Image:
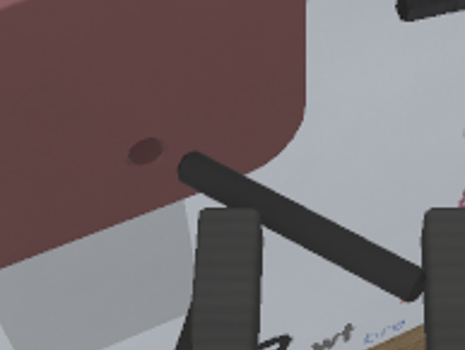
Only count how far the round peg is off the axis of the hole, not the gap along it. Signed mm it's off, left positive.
-4.0 mm
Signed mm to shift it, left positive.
4.0 mm
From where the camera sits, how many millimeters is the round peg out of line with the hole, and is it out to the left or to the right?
4.0 mm, to the right
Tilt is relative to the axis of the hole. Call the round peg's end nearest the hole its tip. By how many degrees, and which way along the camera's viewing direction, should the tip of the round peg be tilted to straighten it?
10° away from the camera
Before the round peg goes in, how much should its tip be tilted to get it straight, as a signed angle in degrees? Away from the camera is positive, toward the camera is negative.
+10°
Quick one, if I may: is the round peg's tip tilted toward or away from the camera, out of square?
Toward
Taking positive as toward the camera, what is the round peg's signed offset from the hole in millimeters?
+4.9 mm
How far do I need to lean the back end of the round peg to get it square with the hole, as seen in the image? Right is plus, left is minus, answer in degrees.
-31°
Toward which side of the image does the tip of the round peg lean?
Left
